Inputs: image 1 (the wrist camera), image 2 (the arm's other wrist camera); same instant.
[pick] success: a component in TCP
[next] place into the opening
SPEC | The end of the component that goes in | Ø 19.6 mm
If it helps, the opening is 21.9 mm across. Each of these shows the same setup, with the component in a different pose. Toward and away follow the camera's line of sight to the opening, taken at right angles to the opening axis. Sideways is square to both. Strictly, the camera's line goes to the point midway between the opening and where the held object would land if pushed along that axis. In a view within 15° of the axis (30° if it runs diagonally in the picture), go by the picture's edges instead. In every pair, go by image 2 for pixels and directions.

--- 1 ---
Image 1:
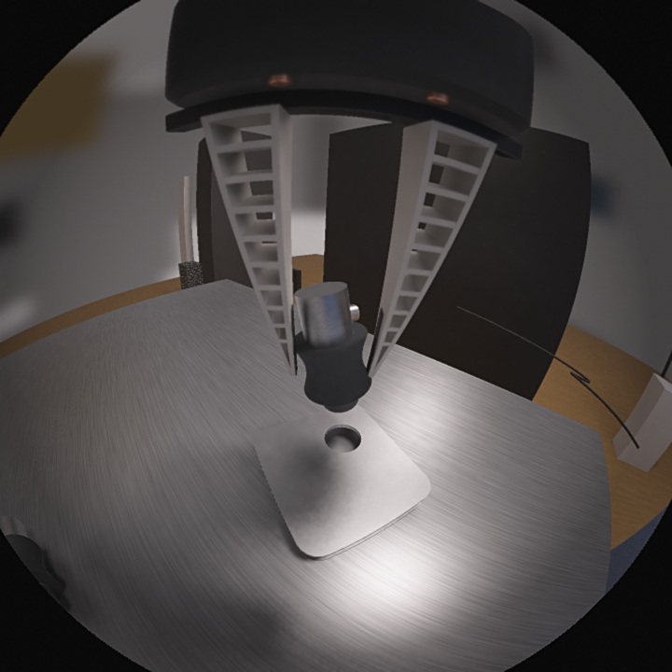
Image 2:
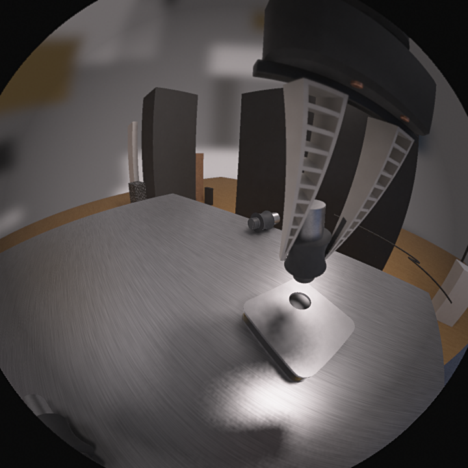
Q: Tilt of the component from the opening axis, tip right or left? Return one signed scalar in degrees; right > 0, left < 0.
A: +10.1

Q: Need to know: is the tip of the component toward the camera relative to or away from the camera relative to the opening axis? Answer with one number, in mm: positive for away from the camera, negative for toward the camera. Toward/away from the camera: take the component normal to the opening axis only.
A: +2.7

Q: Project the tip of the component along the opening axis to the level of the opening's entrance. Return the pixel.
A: (295, 296)

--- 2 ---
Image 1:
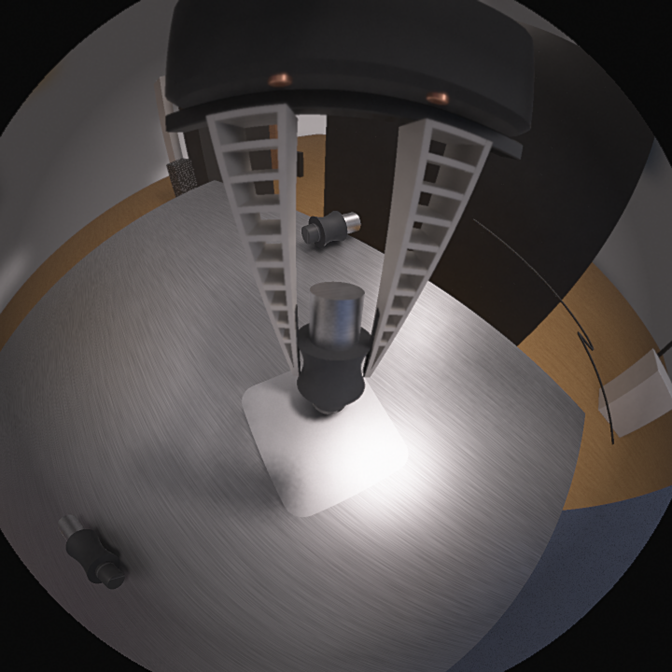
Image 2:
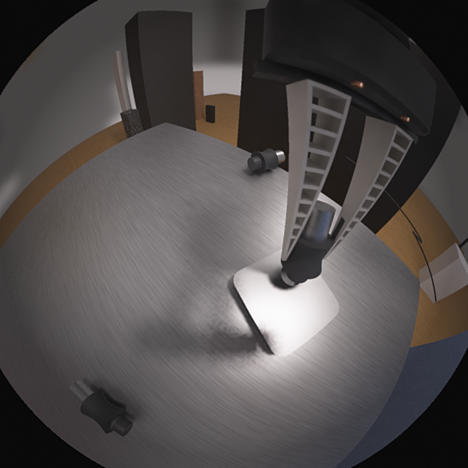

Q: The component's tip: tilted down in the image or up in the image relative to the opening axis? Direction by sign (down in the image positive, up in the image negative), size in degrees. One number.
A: +25.8

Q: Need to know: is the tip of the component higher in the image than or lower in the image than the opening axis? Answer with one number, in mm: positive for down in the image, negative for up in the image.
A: +4.8

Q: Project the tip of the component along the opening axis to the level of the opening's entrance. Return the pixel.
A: (293, 279)

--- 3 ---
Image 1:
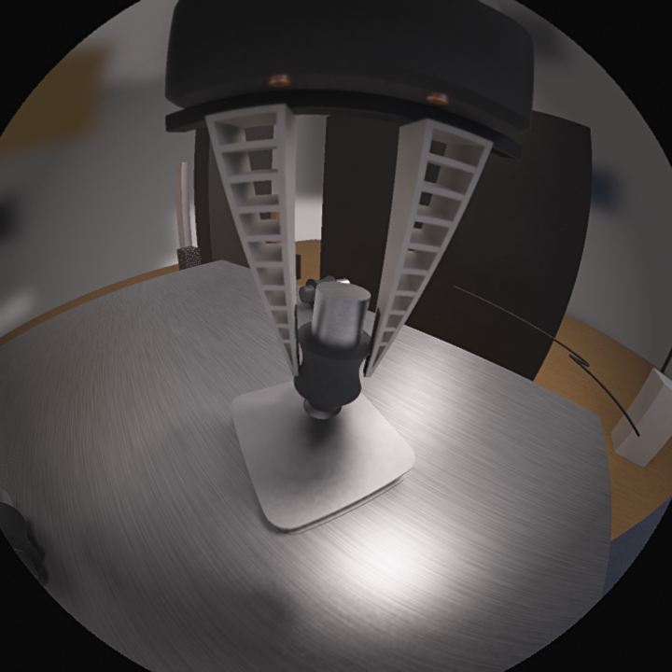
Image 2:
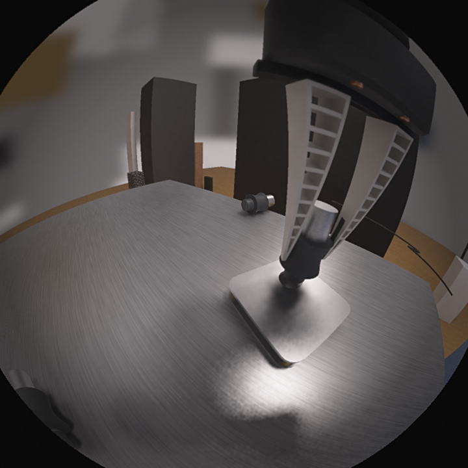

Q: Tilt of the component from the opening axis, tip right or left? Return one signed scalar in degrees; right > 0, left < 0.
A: -3.9

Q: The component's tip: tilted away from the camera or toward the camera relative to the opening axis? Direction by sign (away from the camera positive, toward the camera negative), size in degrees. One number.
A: -3.3

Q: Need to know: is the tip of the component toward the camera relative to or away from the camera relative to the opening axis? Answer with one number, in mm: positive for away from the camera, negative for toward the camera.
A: -0.8

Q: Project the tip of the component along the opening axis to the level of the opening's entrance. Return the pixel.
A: (292, 280)

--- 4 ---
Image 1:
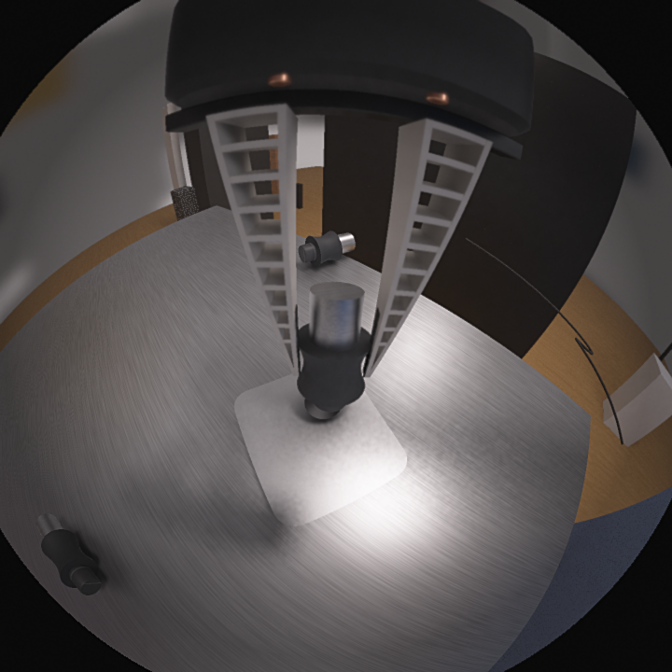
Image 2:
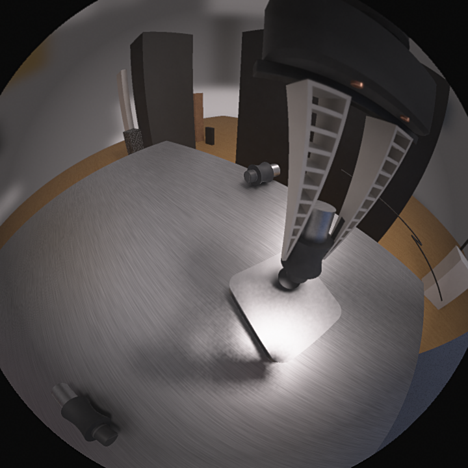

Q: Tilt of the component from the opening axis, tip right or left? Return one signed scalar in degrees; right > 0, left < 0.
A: +11.9

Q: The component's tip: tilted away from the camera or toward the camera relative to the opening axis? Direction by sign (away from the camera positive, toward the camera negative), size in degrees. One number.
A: -13.6

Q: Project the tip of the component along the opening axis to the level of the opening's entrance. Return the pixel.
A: (294, 279)

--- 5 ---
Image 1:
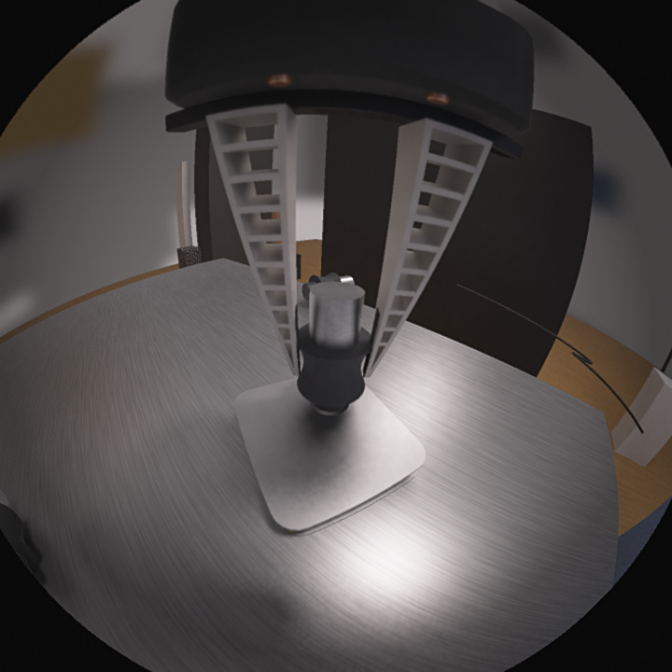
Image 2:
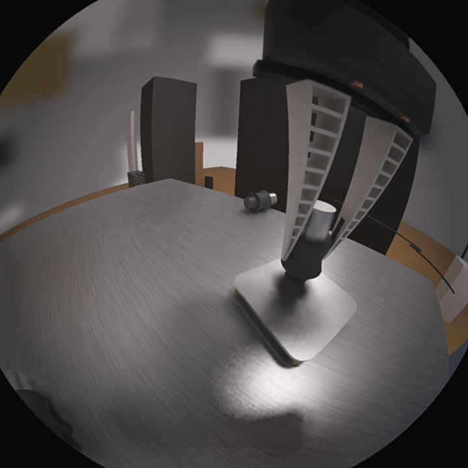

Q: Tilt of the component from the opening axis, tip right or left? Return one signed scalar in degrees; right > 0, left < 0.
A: 0.0

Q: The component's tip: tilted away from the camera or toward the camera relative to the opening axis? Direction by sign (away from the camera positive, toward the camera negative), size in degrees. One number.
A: 0.0

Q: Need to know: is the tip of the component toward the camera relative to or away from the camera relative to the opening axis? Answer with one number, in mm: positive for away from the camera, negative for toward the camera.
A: 0.0

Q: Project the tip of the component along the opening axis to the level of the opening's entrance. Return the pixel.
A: (296, 276)

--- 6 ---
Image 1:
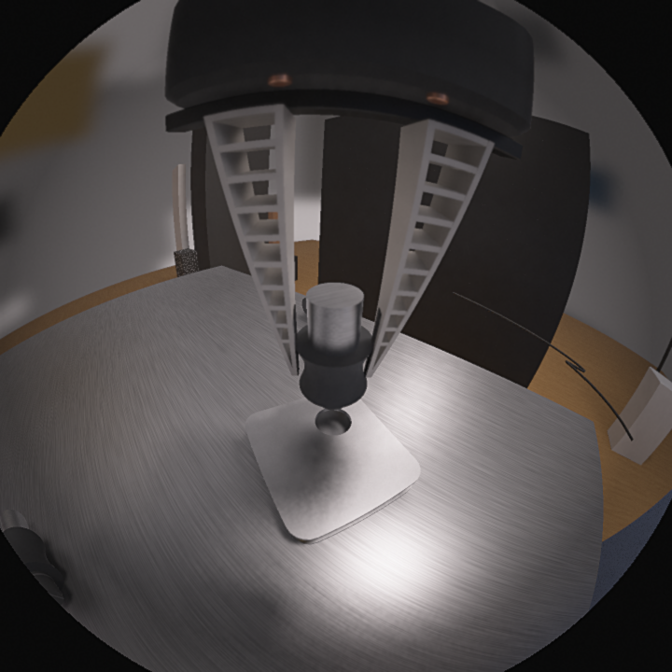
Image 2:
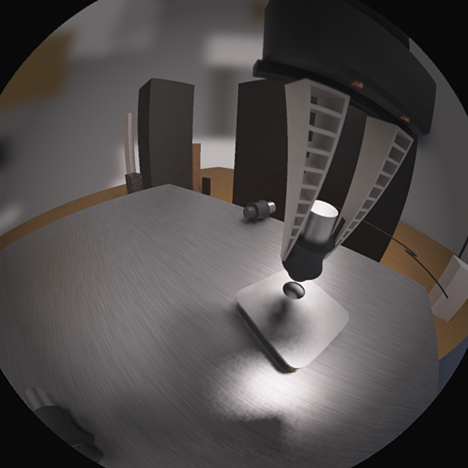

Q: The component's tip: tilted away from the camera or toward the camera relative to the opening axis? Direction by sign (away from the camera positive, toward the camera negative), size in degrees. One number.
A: +6.2

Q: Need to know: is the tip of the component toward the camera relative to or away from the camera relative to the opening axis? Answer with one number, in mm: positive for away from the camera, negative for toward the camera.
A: +1.2

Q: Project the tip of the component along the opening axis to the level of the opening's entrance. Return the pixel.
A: (292, 288)
